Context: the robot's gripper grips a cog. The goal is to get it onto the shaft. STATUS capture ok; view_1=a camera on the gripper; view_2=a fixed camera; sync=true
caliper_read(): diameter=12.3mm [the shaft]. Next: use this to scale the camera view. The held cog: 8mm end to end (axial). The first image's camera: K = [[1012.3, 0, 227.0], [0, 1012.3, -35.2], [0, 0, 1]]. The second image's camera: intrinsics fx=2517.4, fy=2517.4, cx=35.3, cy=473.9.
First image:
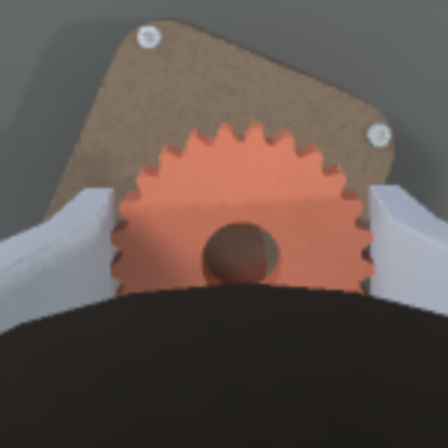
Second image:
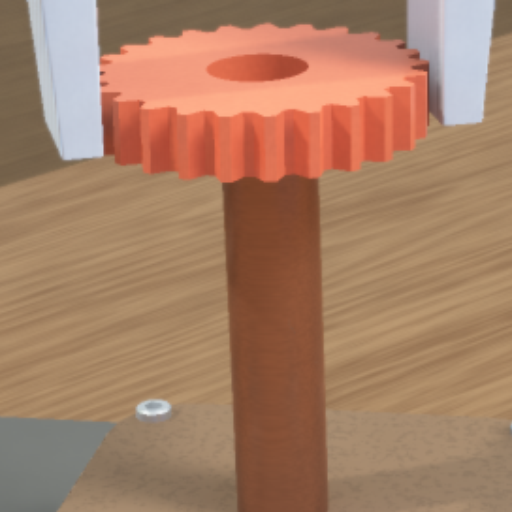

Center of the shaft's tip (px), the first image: (230, 265)
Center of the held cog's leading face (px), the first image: (241, 248)
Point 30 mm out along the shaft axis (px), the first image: (232, 326)
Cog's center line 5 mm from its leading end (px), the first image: (241, 257)
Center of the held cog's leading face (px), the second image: (258, 129)
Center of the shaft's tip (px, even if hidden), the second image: (268, 130)
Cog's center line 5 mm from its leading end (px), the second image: (257, 90)
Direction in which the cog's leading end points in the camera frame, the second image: [0.06, 0.91, 0.41]
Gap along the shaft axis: 1 mm
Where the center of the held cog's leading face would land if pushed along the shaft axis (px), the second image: (258, 139)
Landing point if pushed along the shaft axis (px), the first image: (241, 246)
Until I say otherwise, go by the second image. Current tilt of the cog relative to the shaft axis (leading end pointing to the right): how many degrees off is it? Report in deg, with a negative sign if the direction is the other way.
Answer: -1
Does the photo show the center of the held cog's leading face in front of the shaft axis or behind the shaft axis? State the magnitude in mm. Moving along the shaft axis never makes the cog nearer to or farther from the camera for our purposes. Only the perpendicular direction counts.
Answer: 3 mm in front
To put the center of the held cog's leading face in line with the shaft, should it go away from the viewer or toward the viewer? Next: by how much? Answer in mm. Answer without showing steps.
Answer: 3 mm away
